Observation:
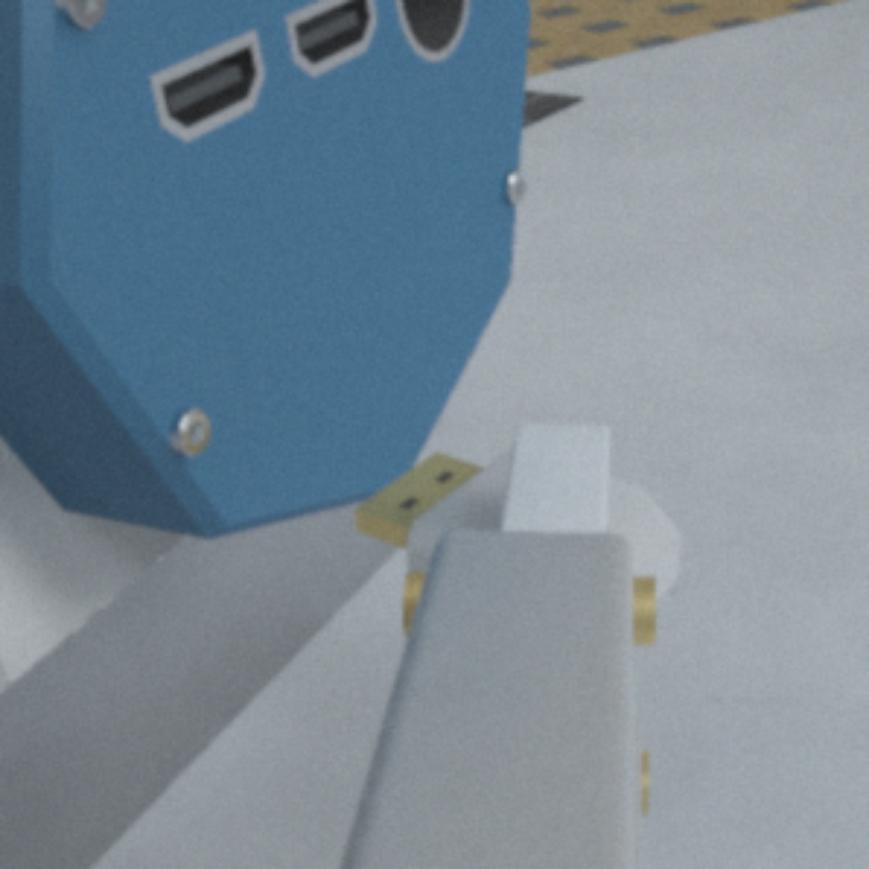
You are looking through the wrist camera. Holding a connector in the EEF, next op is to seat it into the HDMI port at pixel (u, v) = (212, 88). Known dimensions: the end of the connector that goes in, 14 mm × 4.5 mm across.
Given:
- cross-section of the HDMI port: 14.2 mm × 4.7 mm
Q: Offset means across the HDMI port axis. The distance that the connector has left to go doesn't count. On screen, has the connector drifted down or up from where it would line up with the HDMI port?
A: Down
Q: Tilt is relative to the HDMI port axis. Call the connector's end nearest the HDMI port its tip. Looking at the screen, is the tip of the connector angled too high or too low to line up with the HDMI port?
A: Too high
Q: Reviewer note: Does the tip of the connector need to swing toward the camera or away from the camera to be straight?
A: The tip needs to swing 4.7° toward the camera.
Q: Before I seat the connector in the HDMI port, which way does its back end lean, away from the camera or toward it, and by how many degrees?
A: Toward the camera, by 4.7 degrees.
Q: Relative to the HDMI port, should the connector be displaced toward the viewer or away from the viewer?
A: Toward the viewer
